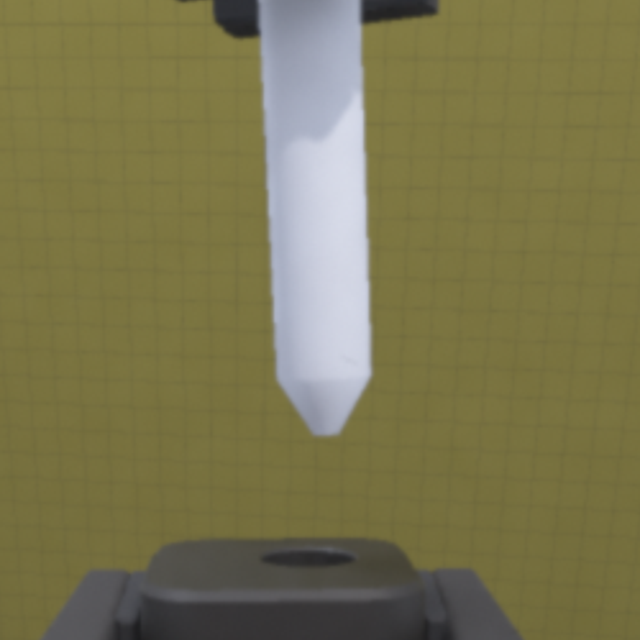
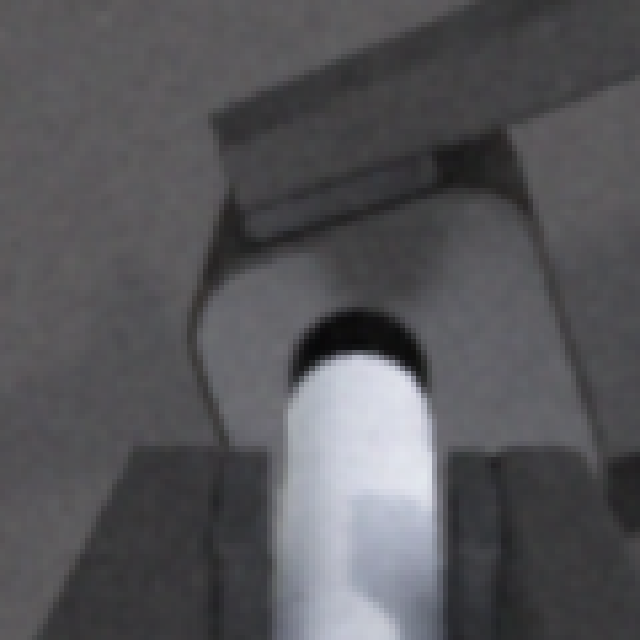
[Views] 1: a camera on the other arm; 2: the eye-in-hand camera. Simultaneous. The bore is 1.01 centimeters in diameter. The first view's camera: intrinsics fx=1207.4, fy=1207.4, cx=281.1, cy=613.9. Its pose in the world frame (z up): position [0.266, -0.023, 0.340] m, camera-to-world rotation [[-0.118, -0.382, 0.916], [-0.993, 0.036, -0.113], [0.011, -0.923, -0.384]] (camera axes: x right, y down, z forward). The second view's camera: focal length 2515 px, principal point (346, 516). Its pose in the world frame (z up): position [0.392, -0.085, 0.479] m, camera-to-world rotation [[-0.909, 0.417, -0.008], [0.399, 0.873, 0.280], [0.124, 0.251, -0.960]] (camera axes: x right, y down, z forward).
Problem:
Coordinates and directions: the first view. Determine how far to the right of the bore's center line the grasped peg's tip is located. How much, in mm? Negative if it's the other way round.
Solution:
2

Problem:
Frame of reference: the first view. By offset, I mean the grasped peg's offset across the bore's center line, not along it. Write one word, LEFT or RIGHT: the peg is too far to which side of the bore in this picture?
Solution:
RIGHT
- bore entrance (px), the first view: (307, 556)
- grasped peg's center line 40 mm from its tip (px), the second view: (356, 622)
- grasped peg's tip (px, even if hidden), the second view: (358, 397)
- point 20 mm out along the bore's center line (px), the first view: (307, 364)

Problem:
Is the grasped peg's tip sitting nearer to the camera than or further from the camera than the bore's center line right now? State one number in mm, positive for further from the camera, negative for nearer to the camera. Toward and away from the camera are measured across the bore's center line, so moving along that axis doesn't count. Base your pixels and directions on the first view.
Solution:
-1
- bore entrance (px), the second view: (358, 377)
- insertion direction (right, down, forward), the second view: [0.01, -0.31, 0.95]
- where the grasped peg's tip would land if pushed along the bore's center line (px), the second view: (359, 351)
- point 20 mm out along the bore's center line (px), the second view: (357, 454)
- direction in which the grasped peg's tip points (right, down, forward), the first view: [0.05, 0.97, 0.24]
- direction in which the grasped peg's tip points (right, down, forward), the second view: [0.01, -0.35, 0.94]
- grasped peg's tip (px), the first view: (326, 433)
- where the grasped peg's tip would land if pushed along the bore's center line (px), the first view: (325, 557)
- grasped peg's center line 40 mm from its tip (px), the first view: (309, 9)
